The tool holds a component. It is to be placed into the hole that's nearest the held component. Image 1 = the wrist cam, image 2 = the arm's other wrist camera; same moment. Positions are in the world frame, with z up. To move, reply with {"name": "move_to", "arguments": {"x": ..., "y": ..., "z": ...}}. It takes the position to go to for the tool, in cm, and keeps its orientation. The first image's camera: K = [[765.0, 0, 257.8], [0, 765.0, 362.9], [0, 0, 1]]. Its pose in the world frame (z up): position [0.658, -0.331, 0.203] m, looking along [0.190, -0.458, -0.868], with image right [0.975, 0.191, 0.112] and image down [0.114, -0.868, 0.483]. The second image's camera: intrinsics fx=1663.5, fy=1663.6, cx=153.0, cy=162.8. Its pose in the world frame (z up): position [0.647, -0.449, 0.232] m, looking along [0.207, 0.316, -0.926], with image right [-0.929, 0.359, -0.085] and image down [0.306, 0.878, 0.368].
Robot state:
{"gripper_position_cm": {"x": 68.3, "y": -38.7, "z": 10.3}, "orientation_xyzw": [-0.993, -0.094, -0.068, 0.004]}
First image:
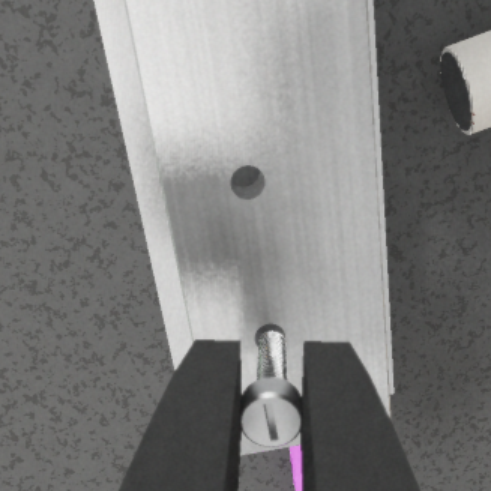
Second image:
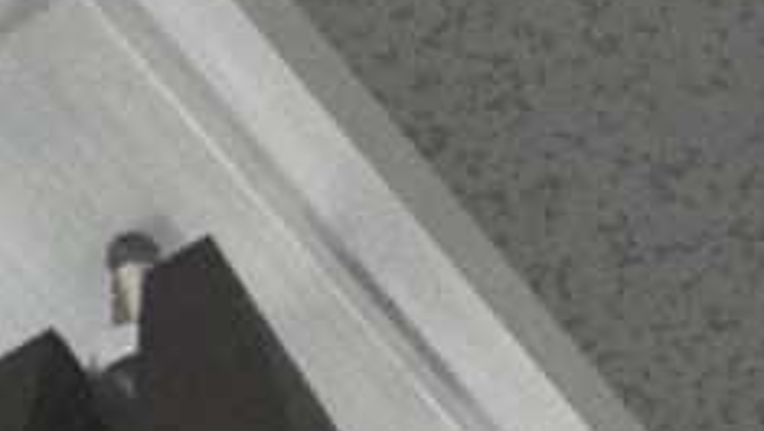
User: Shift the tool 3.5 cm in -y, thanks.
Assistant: {"name": "move_to", "arguments": {"x": 68.3, "y": -42.2, "z": 10.3}}
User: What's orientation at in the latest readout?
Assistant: [-0.993, -0.094, -0.068, 0.004]
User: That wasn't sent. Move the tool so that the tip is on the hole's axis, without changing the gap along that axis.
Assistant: {"name": "move_to", "arguments": {"x": 68.3, "y": -38.8, "z": 10.3}}
